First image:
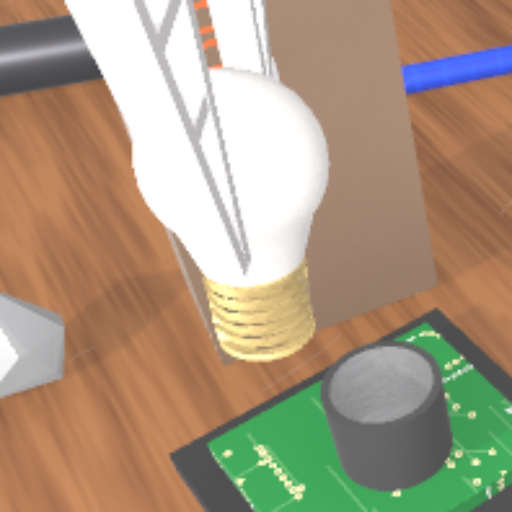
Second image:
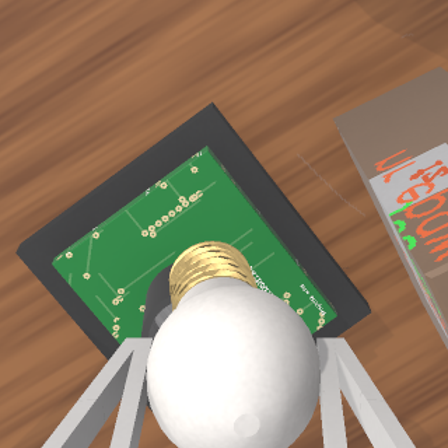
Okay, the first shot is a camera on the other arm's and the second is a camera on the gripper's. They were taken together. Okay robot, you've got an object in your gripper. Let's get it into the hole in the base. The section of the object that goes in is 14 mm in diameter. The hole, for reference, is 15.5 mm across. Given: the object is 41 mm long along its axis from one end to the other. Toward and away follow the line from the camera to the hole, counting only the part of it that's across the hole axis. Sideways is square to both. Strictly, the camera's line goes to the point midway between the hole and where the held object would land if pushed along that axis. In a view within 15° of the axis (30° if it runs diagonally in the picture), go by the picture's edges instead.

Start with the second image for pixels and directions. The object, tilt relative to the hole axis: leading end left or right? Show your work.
Leading end at x=209, y=277
30 mm back along its center line: x=234, y=377
If it were straight, that would be at x=212, y=365
The difference has a component of 22.4 px right
At about 7.44 px/mm, that's 22.4 / 7.44 = 3.0 mm
Its back end leans asin(3.0 / 30) = 6° that way, so its leading end points left
Answer: Left

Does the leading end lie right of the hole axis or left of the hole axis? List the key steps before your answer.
Leading end at x=209, y=277, hole at x=192, y=339
Gap along the axis ≈ 9.2 mm
Pushed straight in, it lands at x=209, y=257
Its miss has a component of 17.1 px right
Scale that way ≈ 5.73 px/mm
Offset = 17.1 / 5.73 = 3.0 mm
Answer: Right

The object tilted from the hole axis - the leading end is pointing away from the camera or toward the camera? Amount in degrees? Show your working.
If it were straight, the object would be seen about 23° from end-on
It's seen about 27° from end-on
Its back end leans 27 - 23 = 4° away from the camera, so its leading end points toward the camera
Answer: Toward, 4 deg

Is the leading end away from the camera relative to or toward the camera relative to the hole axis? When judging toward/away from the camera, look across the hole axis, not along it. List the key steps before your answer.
The second image: leading end at x=209, y=277, hole at x=192, y=339
The first image: leading end at x=267, y=332, hole at x=381, y=383
Let g be the gap along the axis, d the offset away from the second image's camera, and s the offset to the right in the second image
s ≈ 3.0 mm
In the second image it looks -9.7 mm out along the axis: 0.44 g + 0.9 d - 0.02 s = -9.7
In the first image it looks 11.2 mm out along the axis: 0.68 g - 0.18 d + 0.71 s = 11.2
Solving: g = 9.3 mm, d = -15.3 mm
Answer: Toward
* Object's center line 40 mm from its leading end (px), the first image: x=219, y=84
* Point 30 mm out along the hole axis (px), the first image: x=345, y=233
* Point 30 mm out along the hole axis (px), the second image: x=191, y=432
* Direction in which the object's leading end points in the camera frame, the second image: [-0.17, -0.26, 0.95]
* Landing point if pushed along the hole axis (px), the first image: x=281, y=374

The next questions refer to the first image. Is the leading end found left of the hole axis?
Yes

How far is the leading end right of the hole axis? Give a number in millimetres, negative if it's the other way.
-13.7
